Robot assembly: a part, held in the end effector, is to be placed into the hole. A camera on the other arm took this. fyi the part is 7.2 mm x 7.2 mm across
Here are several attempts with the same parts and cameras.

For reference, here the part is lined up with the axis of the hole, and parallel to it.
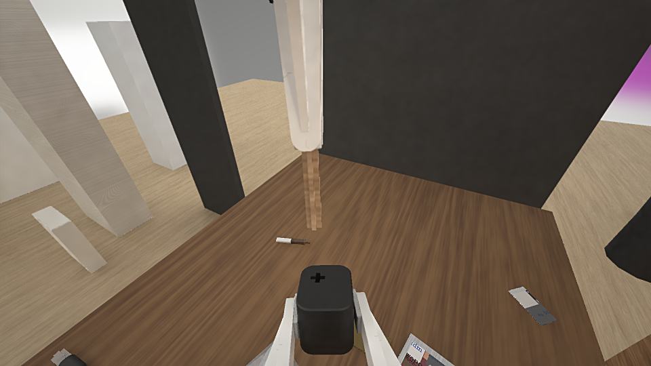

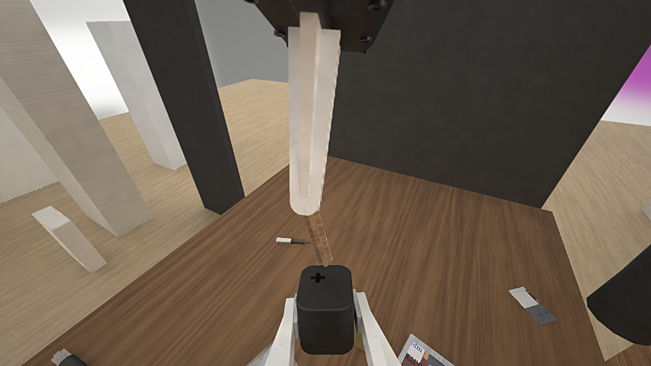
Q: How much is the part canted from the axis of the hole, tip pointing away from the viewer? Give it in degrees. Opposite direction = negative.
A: 14.0
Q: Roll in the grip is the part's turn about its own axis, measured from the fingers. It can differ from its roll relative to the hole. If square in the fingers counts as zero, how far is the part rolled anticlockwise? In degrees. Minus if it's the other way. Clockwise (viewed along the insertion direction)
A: 3.1
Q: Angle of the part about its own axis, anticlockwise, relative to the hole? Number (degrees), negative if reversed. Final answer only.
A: 2.8
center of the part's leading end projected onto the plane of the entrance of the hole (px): (326, 272)
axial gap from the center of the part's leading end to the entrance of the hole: 7.0 mm

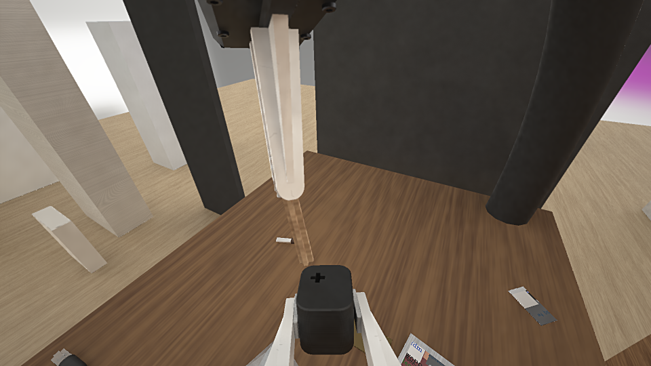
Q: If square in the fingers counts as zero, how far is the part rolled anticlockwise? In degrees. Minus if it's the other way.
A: -20.3
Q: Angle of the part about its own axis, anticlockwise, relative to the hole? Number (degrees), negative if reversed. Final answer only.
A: -0.2
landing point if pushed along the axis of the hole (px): (308, 275)
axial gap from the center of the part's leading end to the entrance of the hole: 8.8 mm

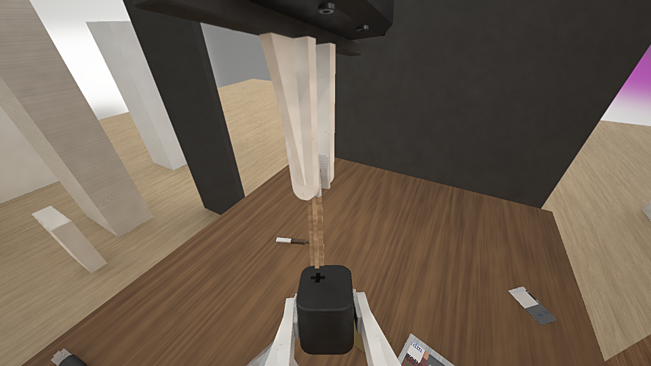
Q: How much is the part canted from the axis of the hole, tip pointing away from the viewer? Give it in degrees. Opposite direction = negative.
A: -8.1
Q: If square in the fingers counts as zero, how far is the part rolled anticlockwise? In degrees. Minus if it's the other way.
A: 26.1
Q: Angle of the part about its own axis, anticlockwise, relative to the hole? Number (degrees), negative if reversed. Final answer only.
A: 0.9
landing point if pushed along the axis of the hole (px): (318, 275)
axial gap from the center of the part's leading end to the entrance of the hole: 6.5 mm

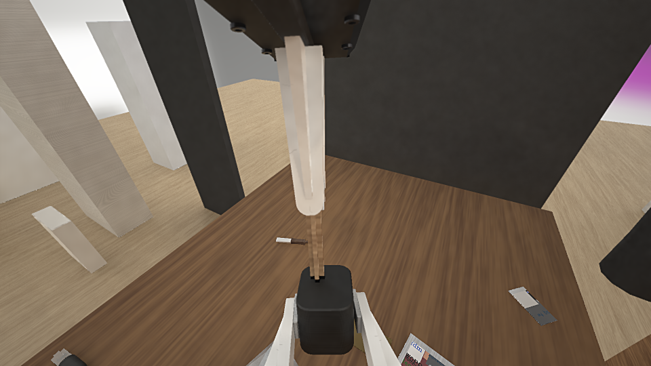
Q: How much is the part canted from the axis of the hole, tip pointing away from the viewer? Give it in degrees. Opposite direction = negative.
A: 0.0
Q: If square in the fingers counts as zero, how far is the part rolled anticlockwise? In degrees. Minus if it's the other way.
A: 0.0
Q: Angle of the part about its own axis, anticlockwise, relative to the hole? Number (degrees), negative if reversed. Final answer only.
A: 0.0
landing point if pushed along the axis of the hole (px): (317, 277)
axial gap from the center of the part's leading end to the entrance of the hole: 1.6 mm

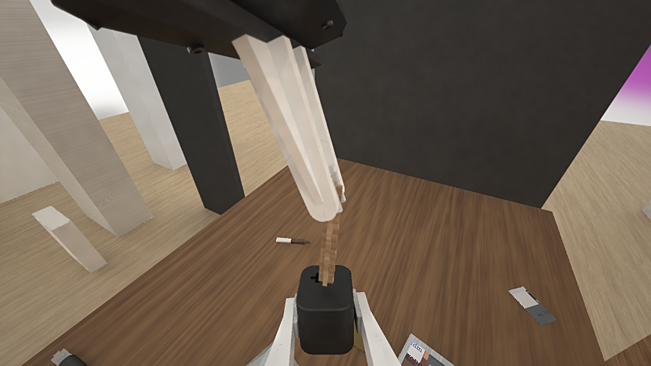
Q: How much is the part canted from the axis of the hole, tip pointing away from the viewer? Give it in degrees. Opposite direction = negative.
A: 3.1
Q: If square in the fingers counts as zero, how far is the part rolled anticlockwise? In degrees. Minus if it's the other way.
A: 0.9
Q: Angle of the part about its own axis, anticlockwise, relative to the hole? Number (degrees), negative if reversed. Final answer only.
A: -9.1
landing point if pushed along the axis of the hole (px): (326, 287)
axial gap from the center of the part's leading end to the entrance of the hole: 3.9 mm

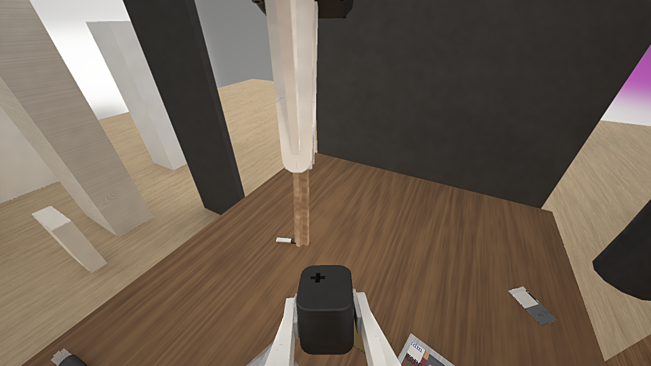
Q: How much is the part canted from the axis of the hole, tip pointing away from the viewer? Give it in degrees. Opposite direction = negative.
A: 0.6
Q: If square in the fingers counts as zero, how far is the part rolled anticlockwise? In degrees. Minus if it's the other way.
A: -23.9
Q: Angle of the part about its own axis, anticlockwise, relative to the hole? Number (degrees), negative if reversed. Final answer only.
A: -23.9
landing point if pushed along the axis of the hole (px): (304, 278)
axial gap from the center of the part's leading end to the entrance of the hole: 21.2 mm

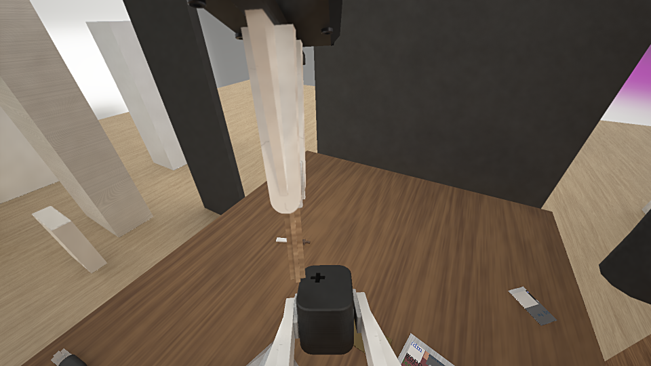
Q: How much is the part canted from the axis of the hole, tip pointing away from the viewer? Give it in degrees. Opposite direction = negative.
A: 0.0
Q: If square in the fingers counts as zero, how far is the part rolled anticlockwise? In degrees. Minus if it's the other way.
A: 10.0
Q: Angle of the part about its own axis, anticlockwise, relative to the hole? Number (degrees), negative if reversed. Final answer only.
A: 10.0
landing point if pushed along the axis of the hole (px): (299, 288)
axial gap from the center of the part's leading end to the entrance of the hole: 6.3 mm
